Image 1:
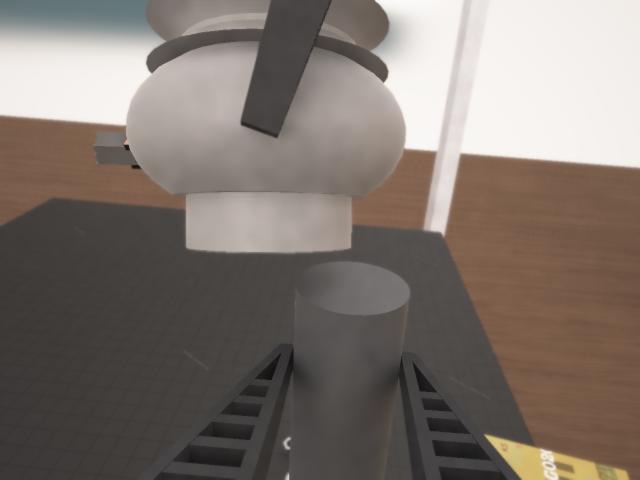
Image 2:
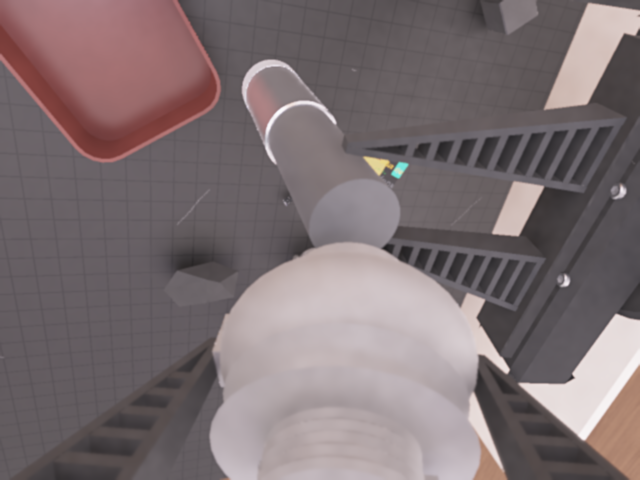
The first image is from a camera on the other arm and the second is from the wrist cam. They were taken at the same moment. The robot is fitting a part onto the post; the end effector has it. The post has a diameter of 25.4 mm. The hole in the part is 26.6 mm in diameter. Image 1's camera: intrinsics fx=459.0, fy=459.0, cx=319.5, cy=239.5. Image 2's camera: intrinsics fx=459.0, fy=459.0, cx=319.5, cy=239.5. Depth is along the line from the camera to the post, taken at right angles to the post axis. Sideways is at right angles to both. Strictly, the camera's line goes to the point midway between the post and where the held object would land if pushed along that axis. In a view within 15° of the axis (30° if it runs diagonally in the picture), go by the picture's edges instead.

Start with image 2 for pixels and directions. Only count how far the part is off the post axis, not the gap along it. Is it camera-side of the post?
No.
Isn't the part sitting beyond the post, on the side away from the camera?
Yes
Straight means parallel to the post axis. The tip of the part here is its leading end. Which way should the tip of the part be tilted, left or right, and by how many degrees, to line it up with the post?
Left, 18 degrees
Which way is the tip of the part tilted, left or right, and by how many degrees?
Right, 18 degrees
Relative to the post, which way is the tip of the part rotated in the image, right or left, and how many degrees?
Right, 18 degrees
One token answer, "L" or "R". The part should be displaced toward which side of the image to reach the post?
R
